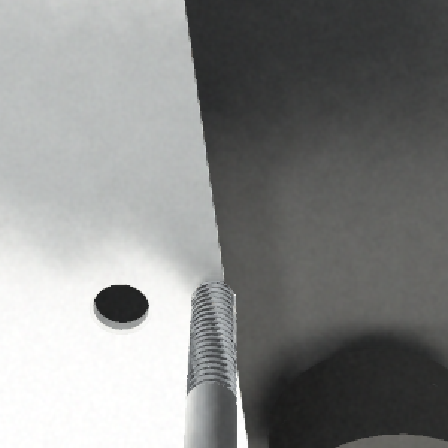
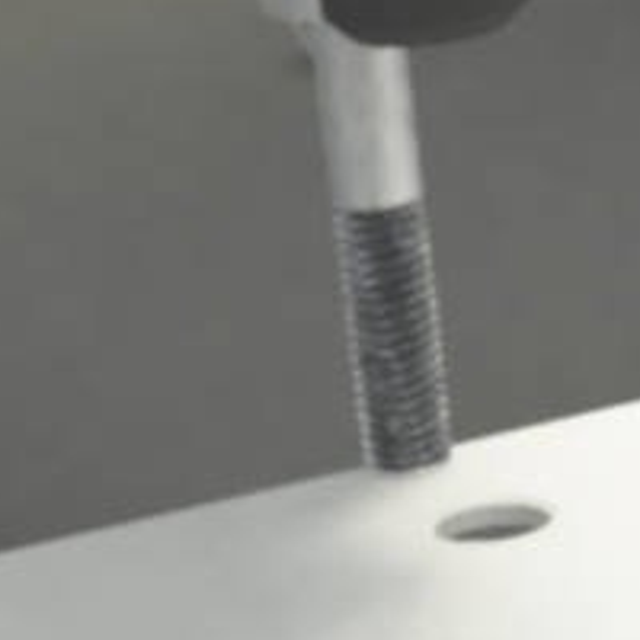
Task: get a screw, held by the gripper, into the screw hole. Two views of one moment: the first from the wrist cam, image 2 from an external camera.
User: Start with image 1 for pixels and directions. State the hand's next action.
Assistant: Move the screw 12 mm left and 3 mm away from the camera. Then slide it straight in.
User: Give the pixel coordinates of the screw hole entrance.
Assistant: (120, 309)
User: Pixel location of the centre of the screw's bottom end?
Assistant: (213, 297)
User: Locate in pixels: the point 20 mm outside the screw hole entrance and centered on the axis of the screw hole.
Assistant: (105, 425)
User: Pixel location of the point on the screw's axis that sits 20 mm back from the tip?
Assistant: (211, 412)
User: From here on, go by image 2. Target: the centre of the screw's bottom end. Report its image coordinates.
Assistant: (409, 462)
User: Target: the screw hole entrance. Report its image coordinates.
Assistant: (491, 518)
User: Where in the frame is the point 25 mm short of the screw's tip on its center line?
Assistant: (364, 94)
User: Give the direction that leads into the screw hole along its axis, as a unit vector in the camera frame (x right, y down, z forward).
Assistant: [0.07, 0.92, 0.39]
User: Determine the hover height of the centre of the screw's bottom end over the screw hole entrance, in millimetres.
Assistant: 0 mm
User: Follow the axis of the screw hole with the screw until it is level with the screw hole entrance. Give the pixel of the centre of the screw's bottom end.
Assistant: (409, 465)
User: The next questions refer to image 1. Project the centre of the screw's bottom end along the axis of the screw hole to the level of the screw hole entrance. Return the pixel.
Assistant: (213, 296)
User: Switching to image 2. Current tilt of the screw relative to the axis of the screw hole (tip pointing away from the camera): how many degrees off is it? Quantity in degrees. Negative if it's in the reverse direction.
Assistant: 1
